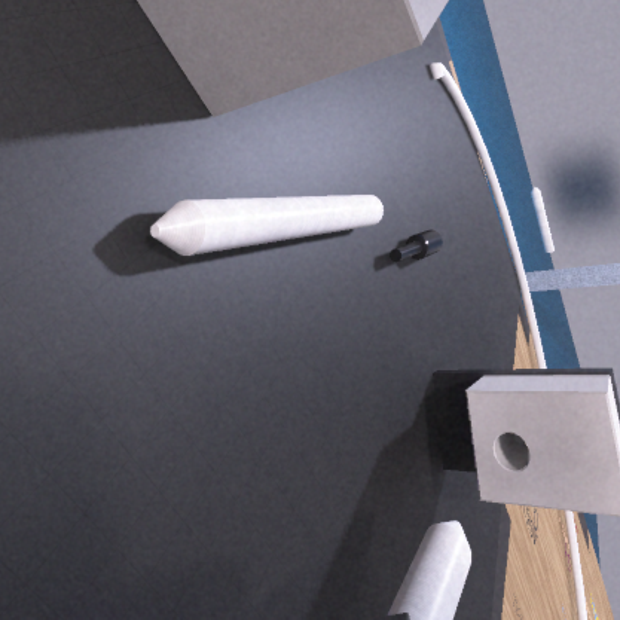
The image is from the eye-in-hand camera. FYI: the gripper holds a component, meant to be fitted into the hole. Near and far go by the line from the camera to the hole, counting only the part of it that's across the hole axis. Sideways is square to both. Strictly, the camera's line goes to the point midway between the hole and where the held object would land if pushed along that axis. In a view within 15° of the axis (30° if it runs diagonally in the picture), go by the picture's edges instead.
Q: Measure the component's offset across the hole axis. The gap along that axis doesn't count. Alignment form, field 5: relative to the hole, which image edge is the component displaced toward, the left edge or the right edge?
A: Left edge
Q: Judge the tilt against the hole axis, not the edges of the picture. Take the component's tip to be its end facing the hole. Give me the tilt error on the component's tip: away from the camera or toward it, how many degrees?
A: Toward the camera, 11°
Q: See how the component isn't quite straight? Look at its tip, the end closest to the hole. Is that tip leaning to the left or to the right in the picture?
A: Left
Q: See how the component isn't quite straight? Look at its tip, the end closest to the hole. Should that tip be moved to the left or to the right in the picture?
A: Right
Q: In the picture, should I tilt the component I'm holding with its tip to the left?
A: No
